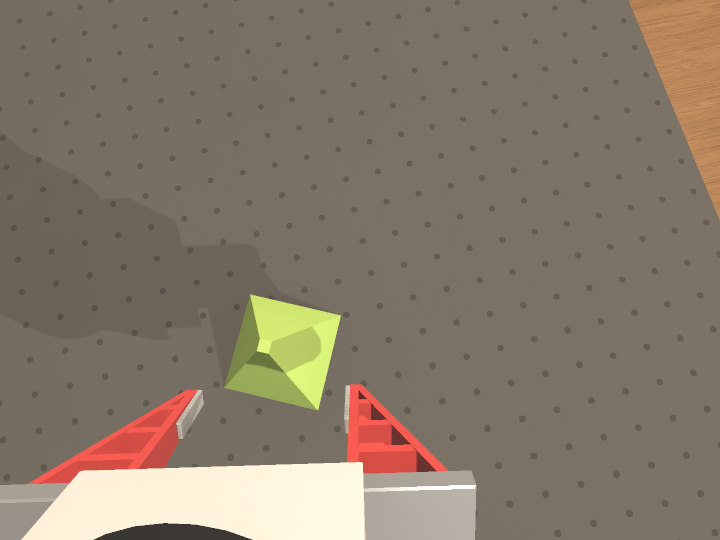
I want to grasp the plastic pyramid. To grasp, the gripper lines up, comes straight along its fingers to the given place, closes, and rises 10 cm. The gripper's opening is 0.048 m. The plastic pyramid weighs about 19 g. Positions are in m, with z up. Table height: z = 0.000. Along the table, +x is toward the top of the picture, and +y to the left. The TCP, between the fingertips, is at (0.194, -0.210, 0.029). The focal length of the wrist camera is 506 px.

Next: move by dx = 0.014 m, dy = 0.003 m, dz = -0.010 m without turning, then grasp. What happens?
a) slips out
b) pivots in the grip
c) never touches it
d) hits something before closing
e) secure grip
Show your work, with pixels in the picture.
Open fingertips: (204, 356) and (337, 352)
Their height above the table: 0.020 m
Way in: clear.
The fingers overlap it by 0.014 m from their tips.
Width at the pads: 0.022 m
Once gripped, the pads press on it about 25° from head-on.
Weight: about 19 g
Center of mass: (278, 350)
The pads can hold that.
Answer: e

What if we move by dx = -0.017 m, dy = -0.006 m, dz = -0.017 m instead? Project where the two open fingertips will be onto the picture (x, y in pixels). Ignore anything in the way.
(230, 444) and (363, 440)

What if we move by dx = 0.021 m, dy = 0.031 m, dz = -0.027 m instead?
(150, 338) and (271, 334)

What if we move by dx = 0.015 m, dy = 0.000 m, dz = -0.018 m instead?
(220, 353) and (347, 349)

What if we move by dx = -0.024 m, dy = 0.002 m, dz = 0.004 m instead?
(188, 474) and (338, 470)

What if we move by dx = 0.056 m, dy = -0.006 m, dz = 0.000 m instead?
(230, 234) and (363, 230)
